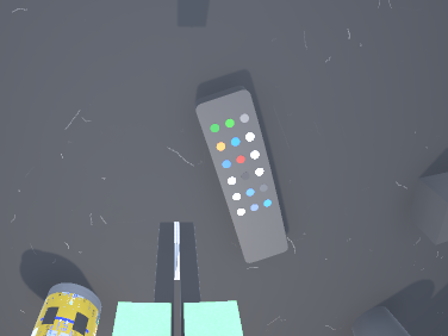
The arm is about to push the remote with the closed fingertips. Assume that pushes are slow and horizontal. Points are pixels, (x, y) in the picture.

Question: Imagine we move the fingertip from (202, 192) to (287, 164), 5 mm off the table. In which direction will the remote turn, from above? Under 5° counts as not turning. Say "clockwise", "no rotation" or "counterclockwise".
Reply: clockwise
